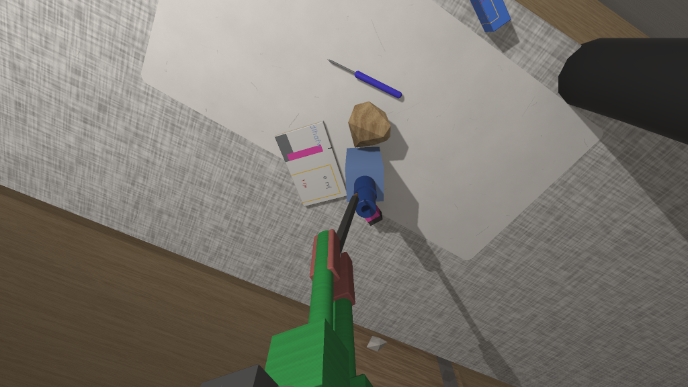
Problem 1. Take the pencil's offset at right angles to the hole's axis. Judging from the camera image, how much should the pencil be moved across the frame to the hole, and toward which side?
8 mm toward the right
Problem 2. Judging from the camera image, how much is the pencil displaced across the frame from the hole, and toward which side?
8 mm toward the left
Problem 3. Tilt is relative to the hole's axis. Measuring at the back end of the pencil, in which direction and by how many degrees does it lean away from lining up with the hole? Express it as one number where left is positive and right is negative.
+7°
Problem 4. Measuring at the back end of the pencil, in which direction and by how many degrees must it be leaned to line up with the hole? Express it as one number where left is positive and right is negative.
-7°
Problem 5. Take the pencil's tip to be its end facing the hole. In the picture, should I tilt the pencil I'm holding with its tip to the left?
Yes
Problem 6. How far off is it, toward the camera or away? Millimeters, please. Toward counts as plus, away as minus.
+21 mm
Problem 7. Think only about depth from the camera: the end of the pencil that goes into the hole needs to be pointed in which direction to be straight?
Toward the camera
